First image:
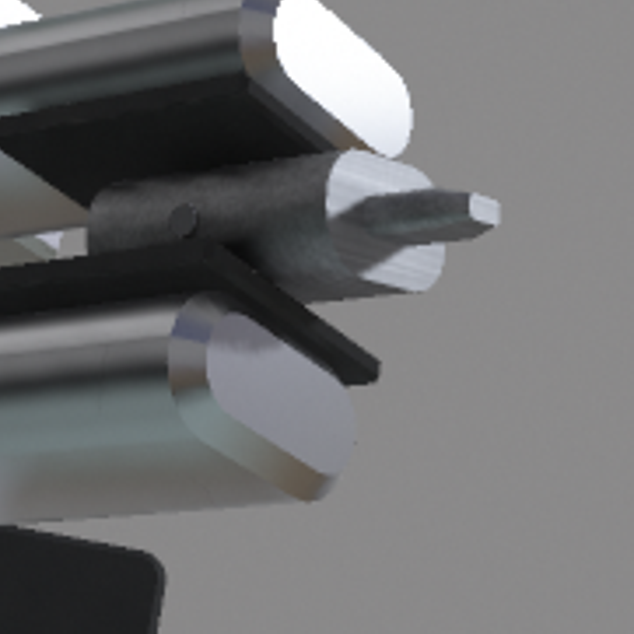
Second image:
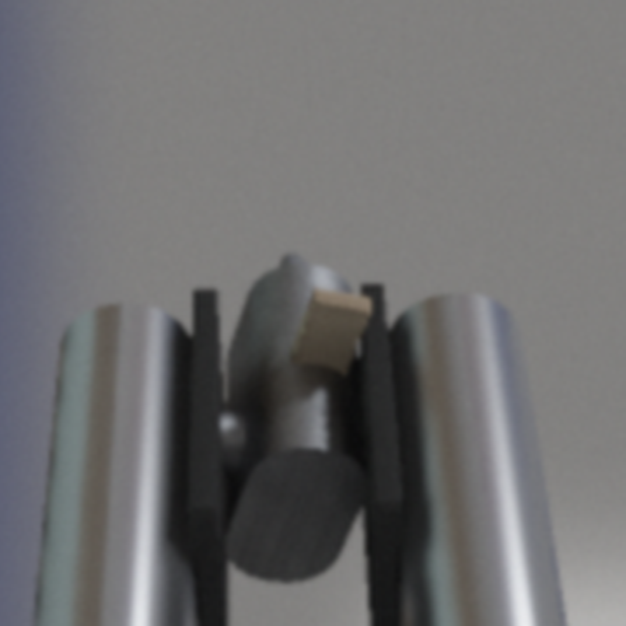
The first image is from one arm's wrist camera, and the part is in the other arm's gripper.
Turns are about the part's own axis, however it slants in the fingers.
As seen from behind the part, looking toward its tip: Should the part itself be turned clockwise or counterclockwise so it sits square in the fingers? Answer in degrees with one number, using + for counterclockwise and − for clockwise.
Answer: 17.0
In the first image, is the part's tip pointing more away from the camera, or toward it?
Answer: toward
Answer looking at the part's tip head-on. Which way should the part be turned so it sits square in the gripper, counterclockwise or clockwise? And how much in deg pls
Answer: 17.0° clockwise
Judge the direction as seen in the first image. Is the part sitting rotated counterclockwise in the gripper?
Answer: yes
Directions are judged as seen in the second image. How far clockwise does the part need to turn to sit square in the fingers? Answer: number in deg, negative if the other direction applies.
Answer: -17.0
